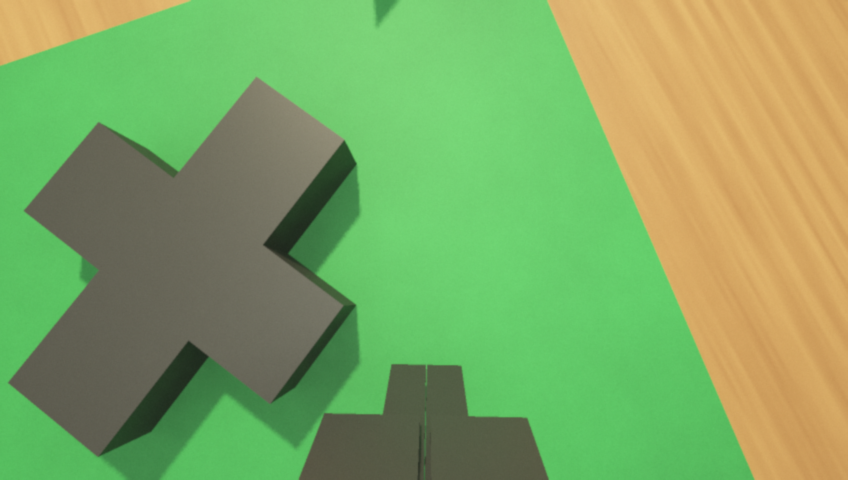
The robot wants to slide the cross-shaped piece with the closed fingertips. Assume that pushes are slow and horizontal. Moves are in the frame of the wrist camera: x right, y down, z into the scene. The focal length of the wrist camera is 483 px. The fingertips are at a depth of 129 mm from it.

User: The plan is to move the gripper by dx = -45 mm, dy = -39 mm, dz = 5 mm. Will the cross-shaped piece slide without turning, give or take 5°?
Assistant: No

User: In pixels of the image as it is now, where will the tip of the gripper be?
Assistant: (264, 247)
